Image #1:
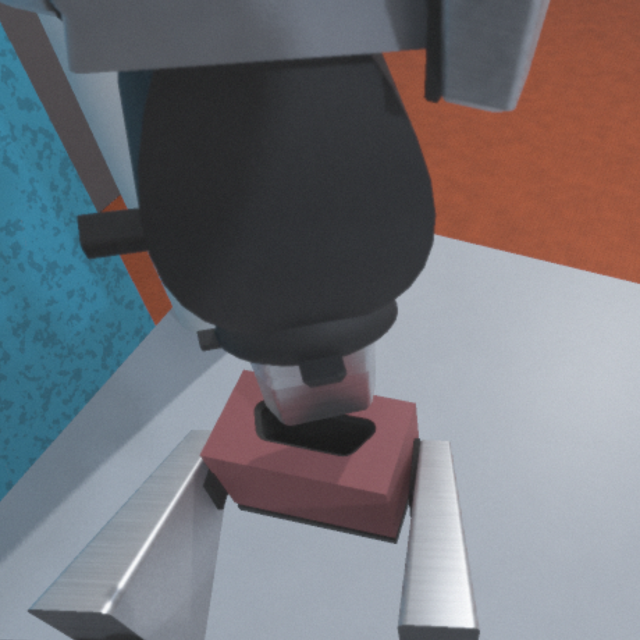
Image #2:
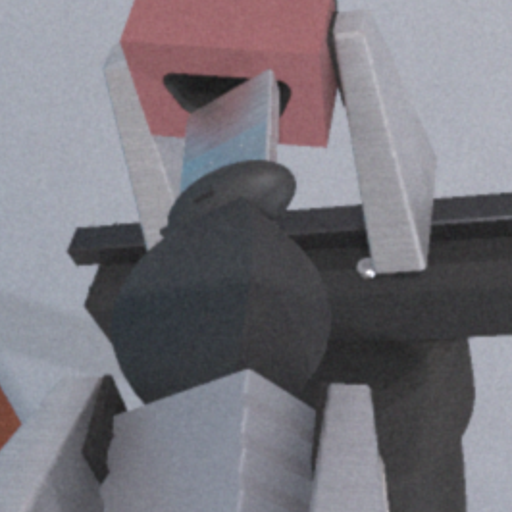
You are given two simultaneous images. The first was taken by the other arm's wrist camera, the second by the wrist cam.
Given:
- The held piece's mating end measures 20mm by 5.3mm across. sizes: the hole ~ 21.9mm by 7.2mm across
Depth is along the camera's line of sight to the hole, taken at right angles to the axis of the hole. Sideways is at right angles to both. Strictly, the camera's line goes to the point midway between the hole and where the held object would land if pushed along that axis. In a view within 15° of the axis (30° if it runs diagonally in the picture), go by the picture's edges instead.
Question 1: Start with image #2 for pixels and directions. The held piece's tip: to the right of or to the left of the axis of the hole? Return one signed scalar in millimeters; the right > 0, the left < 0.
1.6
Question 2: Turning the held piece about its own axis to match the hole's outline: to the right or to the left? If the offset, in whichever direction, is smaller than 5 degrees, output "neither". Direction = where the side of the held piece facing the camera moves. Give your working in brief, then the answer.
Across its tip, its midline runs from (199, 123) to (277, 79)
Matched to the hole, that would run from (186, 103) to (288, 101)
So it's rolled about 31° to the left
=> Right
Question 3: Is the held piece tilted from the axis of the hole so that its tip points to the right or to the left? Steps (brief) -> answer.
Tip at (237, 102)
50 mm back along its center line: (220, 343)
If it were straight, that would be at (178, 332)
The difference has a component of 43.1 px to the right
At about 6.69 px/mm, that's 43.1 / 6.69 = 6.4 mm
Its rear end leans asin(6.4 / 50) = 7° that way, so its tip points to the left
=> Left
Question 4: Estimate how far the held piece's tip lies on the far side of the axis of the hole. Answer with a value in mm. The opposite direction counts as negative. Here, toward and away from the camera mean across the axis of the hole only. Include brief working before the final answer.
Image #2: tip at (237, 102), hole at (229, 97)
Image #1: tip at (325, 406), hole at (310, 428)
Let g be the gap along the axis, d the offset away from image #2's camera, and s the offset to the right in image #2
s ≈ 1.6 mm
In image #2 it looks 0.2 mm out along the axis: 0.68 g + 0.74 d - 0.01 s = 0.2
In image #1 it looks 2.9 mm out along the axis: 0.6 g - 0.43 d - 0.68 s = 2.9
Solving: g = 4.1 mm, d = -3.5 mm
=> -3.5
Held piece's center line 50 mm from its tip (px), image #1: (276, 143)
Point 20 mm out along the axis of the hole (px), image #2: (208, 178)
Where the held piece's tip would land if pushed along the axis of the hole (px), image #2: (241, 85)
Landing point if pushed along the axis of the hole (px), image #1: (329, 419)
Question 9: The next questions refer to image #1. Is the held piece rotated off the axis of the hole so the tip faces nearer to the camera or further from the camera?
Further
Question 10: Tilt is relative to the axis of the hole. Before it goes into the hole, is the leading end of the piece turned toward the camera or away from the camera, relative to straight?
away
